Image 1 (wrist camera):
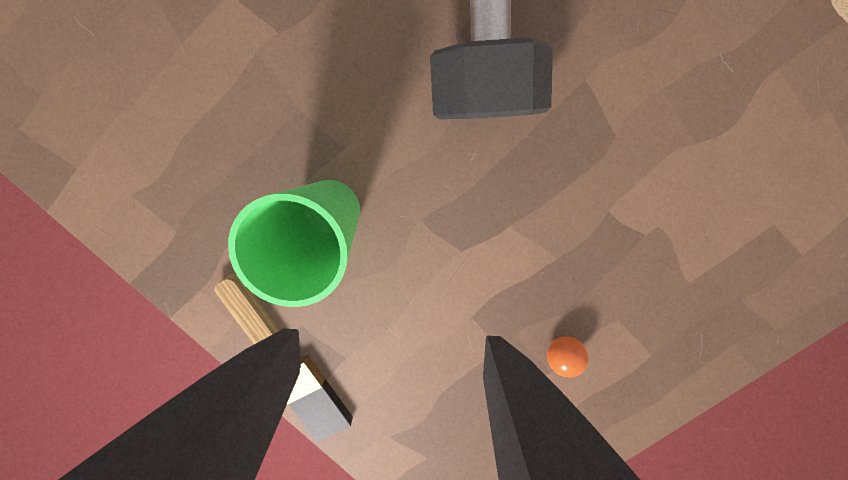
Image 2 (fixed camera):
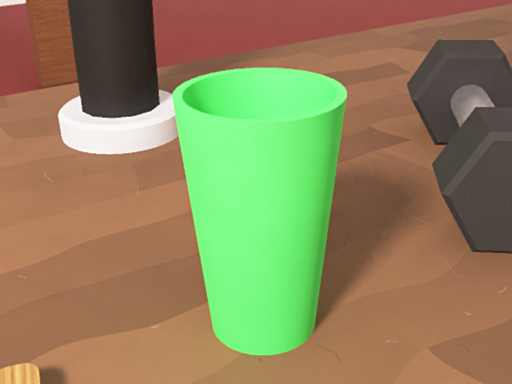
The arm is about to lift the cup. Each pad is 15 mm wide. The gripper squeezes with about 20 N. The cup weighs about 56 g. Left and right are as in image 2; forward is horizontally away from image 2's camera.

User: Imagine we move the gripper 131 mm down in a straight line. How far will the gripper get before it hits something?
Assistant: About 103 mm
